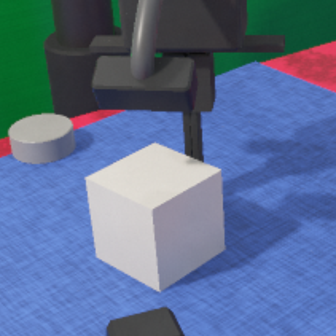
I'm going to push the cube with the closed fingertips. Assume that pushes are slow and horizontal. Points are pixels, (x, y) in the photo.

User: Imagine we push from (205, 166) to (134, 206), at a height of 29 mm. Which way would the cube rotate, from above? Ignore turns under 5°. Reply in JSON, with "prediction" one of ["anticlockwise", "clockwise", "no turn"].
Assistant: {"prediction": "anticlockwise"}

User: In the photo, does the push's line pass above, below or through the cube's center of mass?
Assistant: Above it

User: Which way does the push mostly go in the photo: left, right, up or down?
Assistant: left
